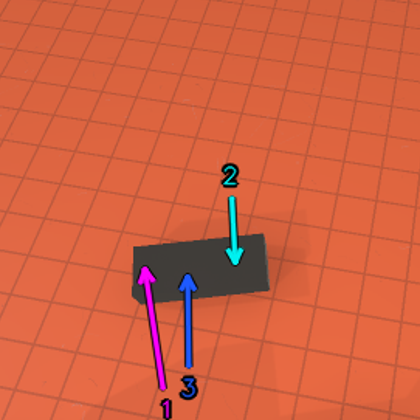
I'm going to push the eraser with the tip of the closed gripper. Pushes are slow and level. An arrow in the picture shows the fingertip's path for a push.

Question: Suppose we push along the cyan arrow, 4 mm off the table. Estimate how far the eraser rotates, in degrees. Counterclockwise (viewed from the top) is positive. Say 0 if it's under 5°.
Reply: -40
